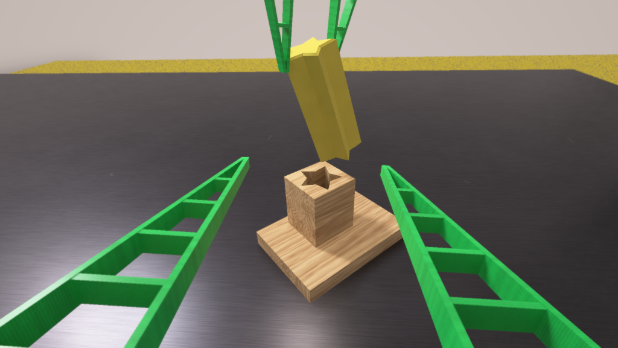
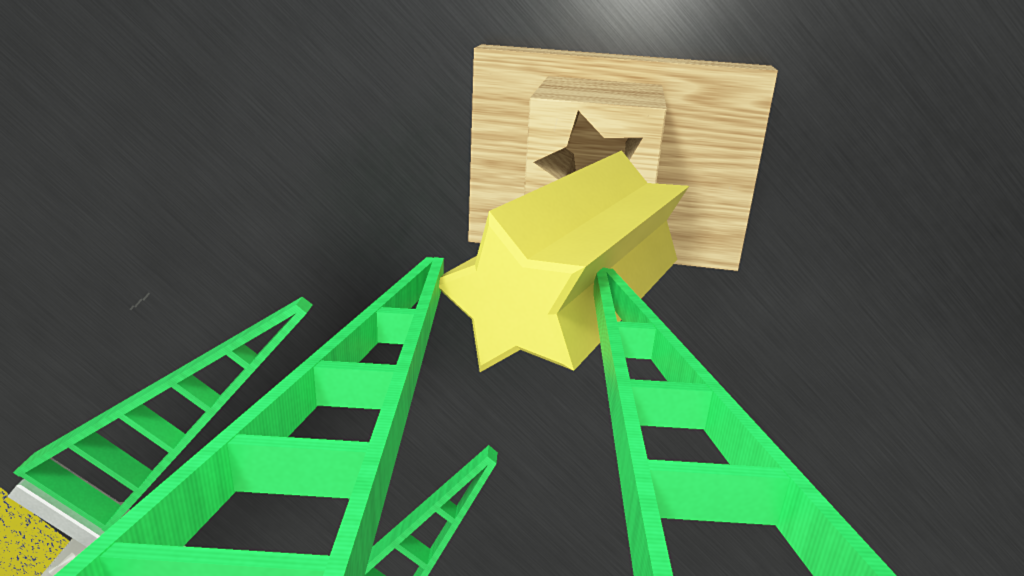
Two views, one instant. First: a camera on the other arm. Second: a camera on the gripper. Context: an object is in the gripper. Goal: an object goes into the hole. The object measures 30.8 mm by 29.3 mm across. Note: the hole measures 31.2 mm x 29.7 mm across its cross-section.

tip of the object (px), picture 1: (338, 150)
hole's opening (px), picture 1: (319, 177)
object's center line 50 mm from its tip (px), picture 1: (318, 83)
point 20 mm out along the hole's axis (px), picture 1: (319, 152)
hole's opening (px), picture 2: (590, 167)
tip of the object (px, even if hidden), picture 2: (634, 212)
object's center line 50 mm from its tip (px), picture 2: (556, 268)
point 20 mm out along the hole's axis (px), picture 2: (586, 187)
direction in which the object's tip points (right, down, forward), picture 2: [0.45, -0.31, 0.84]
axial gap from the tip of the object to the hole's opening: 19.8 mm
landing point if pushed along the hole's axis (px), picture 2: (634, 190)
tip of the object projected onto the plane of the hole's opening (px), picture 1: (338, 174)
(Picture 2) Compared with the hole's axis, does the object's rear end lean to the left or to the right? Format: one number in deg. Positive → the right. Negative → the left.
-18
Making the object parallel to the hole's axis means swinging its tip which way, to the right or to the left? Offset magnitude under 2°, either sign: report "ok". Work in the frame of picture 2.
left
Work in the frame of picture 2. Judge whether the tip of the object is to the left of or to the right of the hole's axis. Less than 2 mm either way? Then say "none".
right
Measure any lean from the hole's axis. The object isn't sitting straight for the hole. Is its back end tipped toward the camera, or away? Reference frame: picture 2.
Toward
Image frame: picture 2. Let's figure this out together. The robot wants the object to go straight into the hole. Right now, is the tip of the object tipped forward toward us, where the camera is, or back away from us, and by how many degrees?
Back away from us, 3 degrees.
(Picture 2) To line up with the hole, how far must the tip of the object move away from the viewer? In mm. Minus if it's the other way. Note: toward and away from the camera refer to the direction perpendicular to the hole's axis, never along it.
-5.3
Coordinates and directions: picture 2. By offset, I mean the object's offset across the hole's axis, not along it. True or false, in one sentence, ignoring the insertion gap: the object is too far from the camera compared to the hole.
True, it is too far from the camera.
